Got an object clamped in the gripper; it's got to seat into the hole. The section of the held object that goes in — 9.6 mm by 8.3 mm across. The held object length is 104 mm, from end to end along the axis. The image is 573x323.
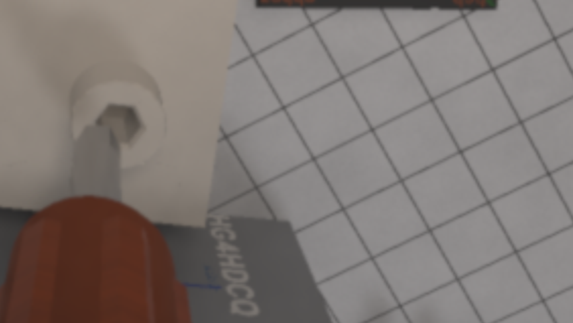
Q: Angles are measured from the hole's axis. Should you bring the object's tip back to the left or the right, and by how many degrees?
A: The left, 3°

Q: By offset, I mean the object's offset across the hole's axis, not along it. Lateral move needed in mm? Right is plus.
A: 4.8 mm

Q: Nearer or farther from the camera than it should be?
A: farther

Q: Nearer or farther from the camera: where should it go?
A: nearer

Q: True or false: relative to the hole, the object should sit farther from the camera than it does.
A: False

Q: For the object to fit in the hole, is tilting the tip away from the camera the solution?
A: No
